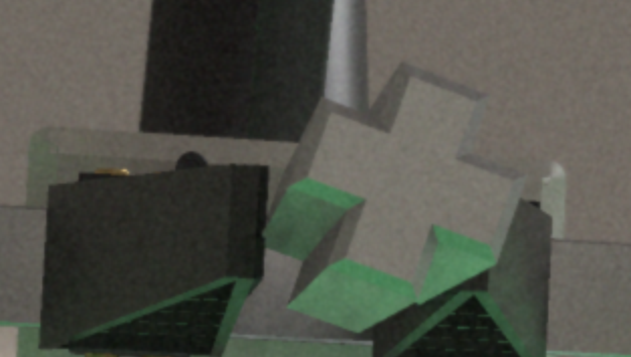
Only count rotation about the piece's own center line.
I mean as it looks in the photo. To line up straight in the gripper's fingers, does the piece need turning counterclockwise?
yes
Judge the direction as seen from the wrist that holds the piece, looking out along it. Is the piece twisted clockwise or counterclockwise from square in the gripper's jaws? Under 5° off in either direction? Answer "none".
counterclockwise
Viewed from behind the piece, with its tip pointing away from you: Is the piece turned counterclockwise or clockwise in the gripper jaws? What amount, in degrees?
16.9° counterclockwise
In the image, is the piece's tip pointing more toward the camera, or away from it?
toward
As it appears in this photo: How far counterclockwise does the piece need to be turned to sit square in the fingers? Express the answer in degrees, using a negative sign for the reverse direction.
16.9
